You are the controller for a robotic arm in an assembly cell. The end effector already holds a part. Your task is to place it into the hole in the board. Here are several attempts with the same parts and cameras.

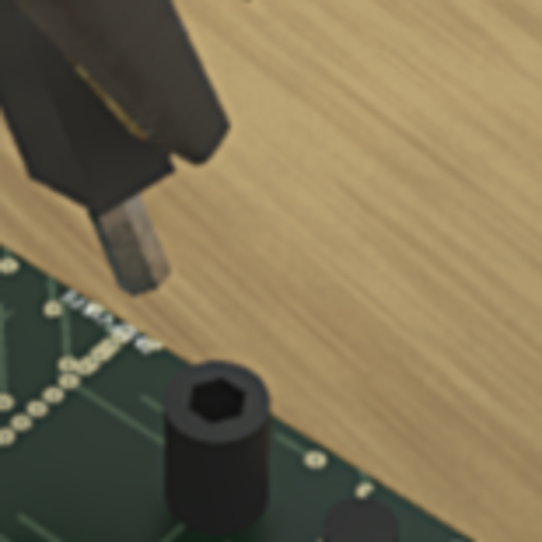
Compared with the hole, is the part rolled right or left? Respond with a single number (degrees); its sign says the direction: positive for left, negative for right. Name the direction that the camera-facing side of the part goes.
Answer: +17

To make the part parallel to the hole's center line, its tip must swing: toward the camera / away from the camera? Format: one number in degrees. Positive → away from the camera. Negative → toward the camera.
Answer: +18

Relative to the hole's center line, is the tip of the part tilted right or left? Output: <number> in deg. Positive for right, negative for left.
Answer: +20

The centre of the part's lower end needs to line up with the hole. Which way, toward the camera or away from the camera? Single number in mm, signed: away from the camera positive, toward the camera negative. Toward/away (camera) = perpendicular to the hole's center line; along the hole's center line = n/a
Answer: -8.4
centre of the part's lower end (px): (146, 281)
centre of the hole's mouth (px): (217, 400)
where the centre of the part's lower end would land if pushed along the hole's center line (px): (147, 330)

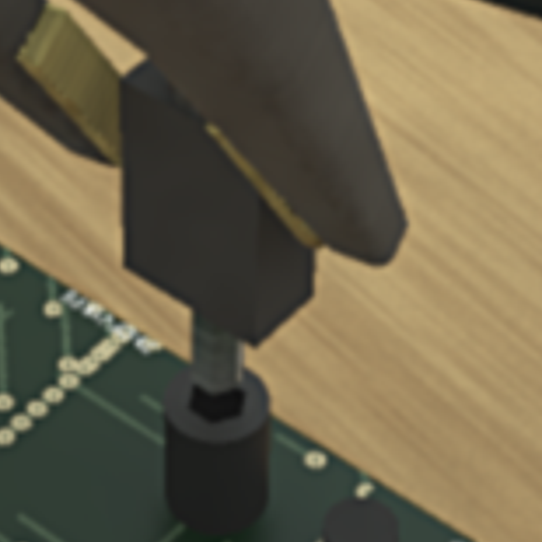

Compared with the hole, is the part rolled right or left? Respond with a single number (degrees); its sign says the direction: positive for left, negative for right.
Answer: 0

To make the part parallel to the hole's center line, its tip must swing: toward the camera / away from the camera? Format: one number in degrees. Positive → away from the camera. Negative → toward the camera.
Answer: 0

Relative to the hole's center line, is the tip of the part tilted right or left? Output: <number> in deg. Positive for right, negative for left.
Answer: 0

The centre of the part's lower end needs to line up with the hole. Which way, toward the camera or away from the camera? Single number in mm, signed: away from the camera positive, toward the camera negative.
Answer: 0.0
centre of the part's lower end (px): (217, 373)
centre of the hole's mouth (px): (217, 400)
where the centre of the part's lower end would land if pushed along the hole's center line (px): (217, 400)

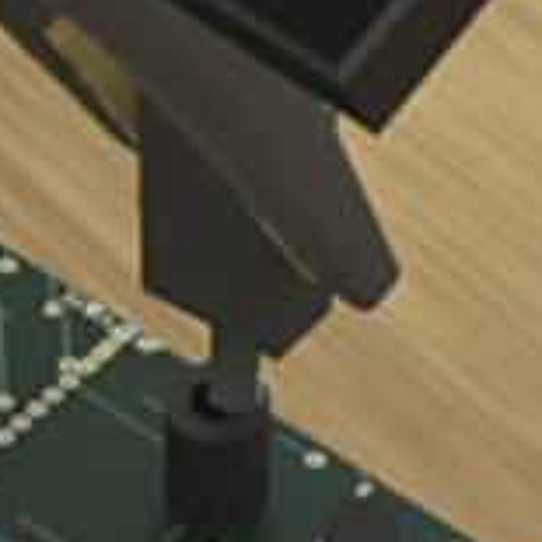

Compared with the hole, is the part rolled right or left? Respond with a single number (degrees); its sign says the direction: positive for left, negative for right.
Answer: -2

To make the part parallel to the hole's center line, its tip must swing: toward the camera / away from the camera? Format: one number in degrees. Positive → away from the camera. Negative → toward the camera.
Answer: +3

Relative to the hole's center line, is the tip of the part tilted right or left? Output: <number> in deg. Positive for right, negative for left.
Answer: 0

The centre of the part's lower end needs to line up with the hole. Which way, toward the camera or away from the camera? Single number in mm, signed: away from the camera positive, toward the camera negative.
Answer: -0.4
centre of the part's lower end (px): (236, 395)
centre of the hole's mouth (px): (217, 400)
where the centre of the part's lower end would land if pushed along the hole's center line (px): (236, 397)

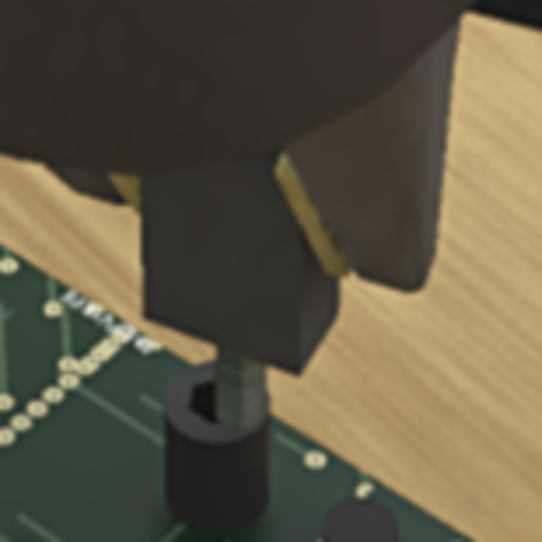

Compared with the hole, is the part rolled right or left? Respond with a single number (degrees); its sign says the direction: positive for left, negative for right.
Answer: -13

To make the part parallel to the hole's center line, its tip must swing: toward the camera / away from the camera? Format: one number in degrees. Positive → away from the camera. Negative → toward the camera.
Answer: 0

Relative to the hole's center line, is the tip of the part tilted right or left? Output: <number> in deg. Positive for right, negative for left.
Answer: 0

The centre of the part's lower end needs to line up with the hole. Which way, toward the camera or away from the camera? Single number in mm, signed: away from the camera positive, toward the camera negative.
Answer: +3.2
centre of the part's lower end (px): (240, 407)
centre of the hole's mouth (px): (217, 400)
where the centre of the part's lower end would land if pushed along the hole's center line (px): (240, 428)

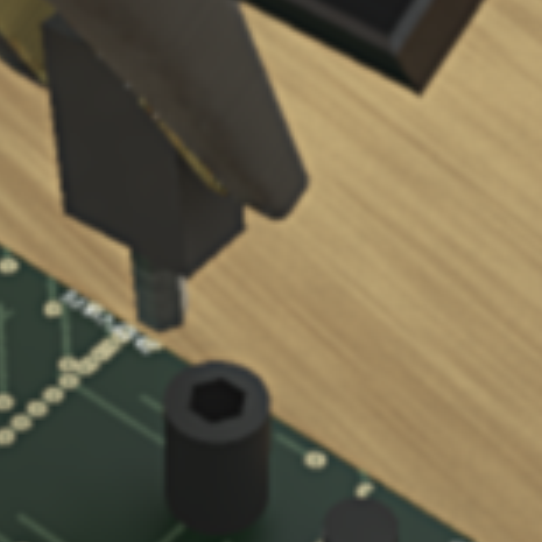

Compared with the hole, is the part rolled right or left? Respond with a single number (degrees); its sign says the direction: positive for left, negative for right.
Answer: 0

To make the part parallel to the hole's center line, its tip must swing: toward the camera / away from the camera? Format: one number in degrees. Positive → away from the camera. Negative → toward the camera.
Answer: +3

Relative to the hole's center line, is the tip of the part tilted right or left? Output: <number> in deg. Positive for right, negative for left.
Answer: +4

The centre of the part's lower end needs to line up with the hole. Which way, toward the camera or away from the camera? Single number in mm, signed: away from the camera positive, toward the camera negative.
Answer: -9.7
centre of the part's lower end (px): (163, 315)
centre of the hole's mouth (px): (217, 400)
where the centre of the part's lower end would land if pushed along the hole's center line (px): (163, 319)

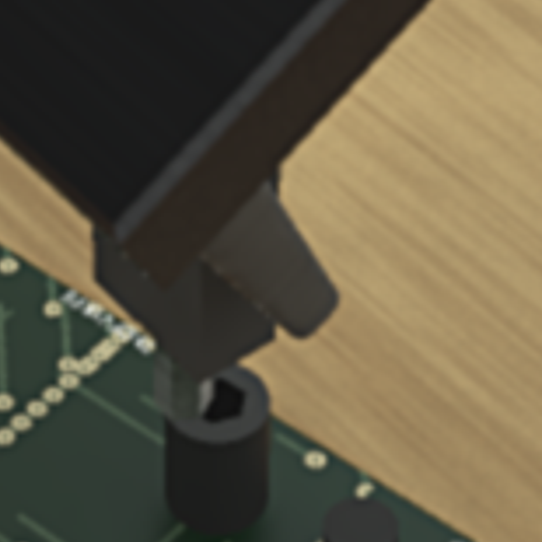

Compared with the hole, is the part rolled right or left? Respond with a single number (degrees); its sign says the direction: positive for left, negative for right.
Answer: +12

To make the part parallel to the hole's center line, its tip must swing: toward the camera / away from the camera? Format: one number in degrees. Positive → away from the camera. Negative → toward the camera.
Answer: -1

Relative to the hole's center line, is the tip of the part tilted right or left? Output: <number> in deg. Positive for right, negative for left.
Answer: -1

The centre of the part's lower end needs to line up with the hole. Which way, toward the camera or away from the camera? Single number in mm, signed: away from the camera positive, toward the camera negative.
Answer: +3.9
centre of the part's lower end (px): (182, 401)
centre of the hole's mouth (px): (217, 400)
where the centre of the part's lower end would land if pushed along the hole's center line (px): (182, 434)

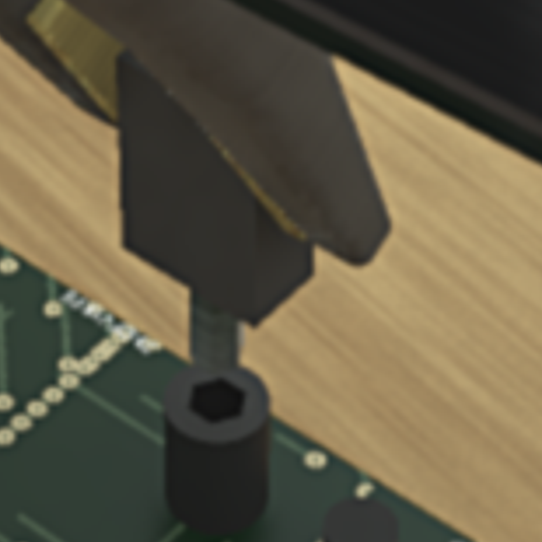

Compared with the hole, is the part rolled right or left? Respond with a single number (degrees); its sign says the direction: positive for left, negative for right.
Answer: 0

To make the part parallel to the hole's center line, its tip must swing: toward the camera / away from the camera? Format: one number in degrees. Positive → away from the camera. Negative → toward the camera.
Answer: 0

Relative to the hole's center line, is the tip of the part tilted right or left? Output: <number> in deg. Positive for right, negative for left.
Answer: 0

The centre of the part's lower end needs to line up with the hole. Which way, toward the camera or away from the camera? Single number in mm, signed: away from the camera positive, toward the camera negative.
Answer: 0.0
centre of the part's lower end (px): (217, 354)
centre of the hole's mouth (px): (217, 400)
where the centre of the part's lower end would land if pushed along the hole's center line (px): (217, 400)

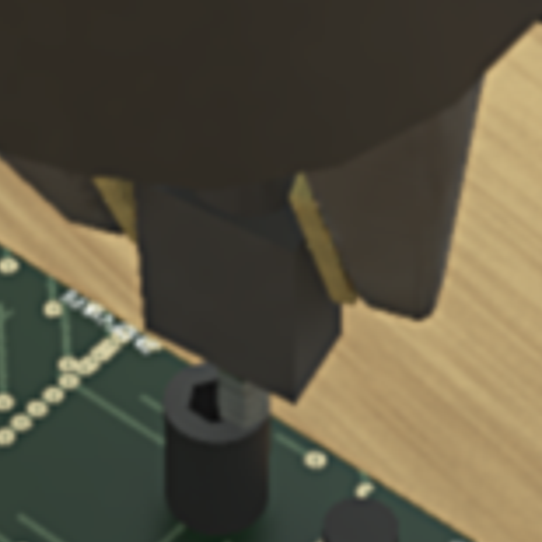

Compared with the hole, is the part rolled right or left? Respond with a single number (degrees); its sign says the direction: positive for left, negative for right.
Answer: -9

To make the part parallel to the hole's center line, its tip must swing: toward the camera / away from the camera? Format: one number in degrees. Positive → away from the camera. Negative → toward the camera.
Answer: -10

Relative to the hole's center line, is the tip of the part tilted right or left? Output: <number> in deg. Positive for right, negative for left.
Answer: +1

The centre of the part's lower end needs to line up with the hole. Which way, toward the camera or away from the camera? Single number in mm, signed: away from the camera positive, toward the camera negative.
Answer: +3.1
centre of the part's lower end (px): (245, 404)
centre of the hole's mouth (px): (217, 400)
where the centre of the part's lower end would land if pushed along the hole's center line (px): (245, 427)
